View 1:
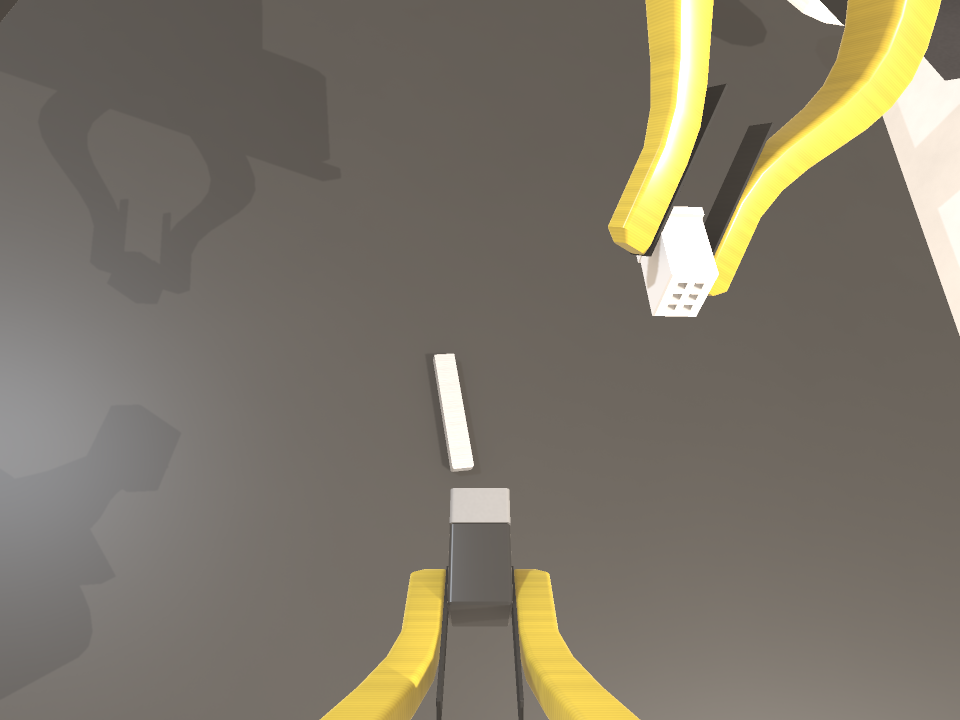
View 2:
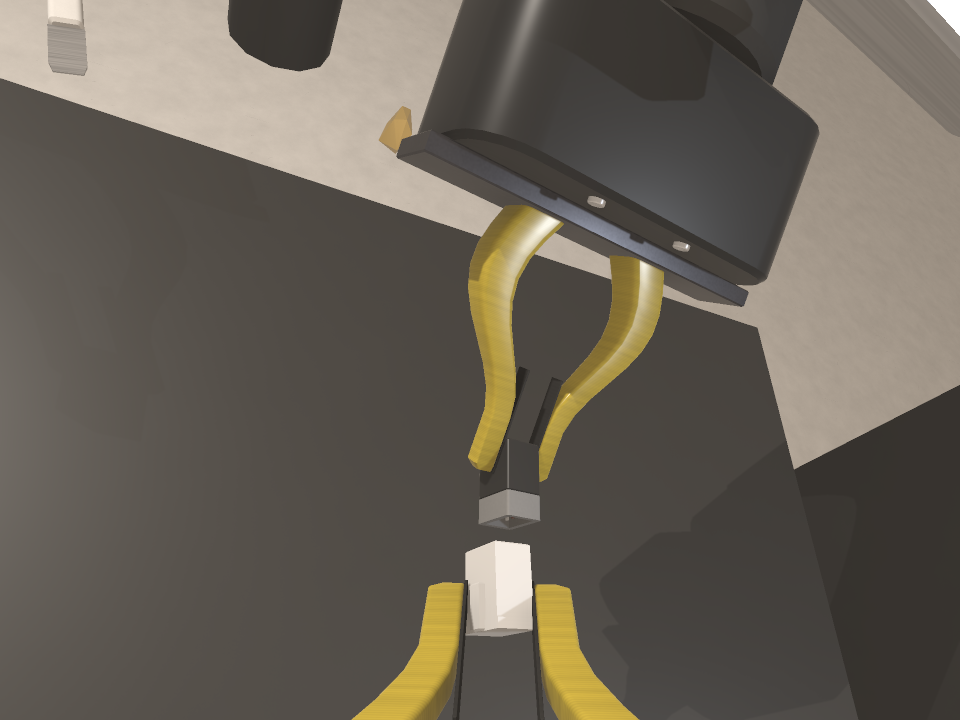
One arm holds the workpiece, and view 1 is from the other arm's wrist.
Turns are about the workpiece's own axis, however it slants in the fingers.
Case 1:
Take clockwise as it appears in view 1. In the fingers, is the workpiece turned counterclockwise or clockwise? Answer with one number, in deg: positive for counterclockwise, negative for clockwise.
32

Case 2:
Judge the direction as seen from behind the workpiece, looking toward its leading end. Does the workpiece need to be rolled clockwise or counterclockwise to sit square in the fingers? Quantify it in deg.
Counterclockwise, 32°

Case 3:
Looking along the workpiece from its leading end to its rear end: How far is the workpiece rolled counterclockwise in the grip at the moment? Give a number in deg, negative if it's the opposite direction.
32

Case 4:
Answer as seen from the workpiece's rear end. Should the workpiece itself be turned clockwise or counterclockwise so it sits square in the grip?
Counterclockwise
